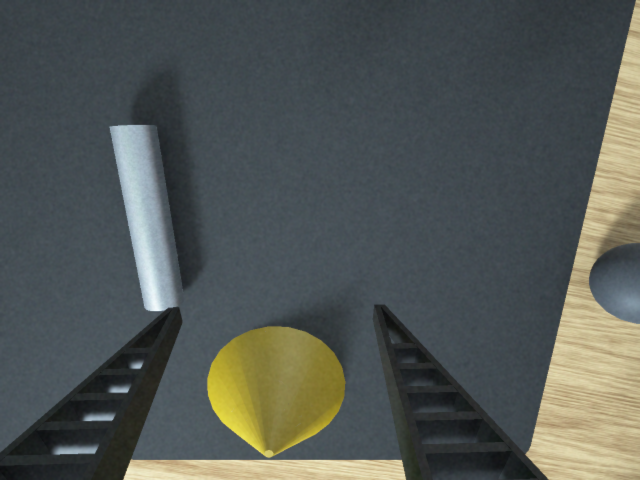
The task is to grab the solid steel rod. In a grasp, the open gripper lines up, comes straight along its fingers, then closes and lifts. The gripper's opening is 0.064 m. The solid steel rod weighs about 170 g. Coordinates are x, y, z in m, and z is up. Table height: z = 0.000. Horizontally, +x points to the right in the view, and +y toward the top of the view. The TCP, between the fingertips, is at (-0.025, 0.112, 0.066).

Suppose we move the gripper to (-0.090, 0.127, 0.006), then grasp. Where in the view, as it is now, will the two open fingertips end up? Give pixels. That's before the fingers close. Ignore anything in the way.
(80, 229) and (217, 228)

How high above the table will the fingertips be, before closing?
0.006 m

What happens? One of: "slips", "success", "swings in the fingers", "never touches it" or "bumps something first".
success
